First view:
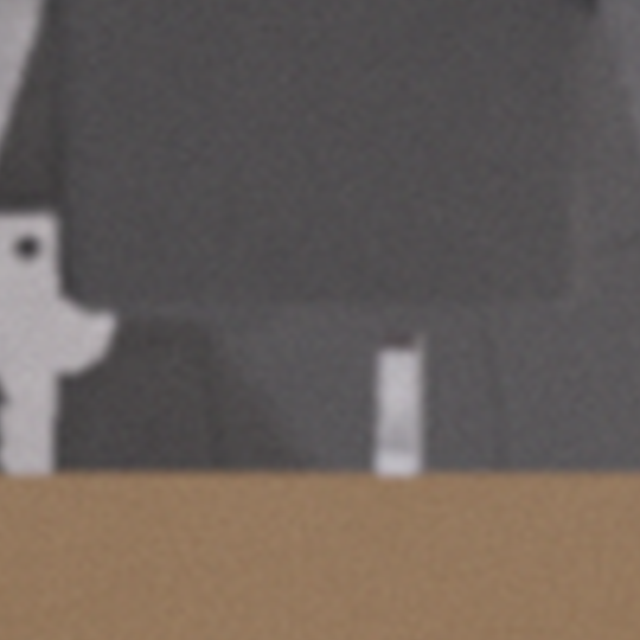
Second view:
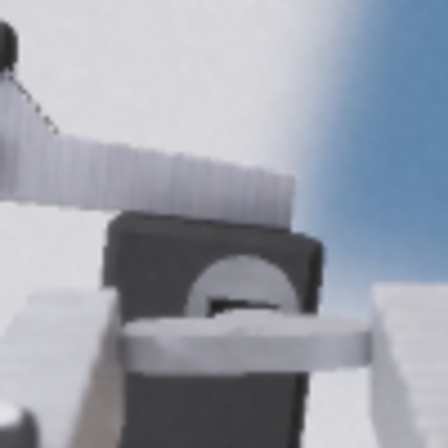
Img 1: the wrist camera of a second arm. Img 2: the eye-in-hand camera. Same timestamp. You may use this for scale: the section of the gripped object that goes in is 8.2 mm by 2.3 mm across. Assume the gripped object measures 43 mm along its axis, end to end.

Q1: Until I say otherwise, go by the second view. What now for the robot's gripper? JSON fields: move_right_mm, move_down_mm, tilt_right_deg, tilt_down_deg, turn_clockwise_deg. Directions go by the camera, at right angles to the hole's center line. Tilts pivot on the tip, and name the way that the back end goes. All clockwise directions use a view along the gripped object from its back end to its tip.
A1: {"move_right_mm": -0.3, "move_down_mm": 0.0, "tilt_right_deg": 0, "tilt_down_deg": 0, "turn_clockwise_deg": 8}
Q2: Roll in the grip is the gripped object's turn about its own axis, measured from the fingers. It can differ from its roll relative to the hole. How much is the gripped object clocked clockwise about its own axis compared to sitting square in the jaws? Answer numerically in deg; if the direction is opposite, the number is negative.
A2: 0
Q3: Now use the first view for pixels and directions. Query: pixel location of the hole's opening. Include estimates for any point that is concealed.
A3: (401, 195)
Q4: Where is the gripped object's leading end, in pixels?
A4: (399, 342)
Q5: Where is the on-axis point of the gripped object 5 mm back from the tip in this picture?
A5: (398, 407)
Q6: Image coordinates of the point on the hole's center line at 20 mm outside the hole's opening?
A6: (398, 457)
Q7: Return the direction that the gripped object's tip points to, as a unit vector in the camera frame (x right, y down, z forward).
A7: [0.00, -0.96, -0.26]
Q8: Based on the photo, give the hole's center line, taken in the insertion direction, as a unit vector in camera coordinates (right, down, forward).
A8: [0.00, -0.96, -0.26]
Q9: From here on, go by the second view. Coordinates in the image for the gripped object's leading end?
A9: (245, 319)
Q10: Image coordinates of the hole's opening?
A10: (242, 312)
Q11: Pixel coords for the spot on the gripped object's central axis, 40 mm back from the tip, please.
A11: (245, 351)
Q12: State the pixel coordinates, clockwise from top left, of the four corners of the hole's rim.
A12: (209, 296), (279, 304), (276, 328), (206, 320)
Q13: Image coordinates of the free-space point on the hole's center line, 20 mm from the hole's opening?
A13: (242, 324)
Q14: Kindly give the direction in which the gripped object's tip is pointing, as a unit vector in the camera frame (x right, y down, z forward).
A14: [-0.02, -0.10, 0.99]
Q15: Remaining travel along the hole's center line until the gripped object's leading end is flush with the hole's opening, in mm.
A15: 11 mm
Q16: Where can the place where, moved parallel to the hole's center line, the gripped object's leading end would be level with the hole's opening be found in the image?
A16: (245, 312)
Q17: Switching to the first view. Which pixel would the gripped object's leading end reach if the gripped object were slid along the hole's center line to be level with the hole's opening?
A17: (401, 193)
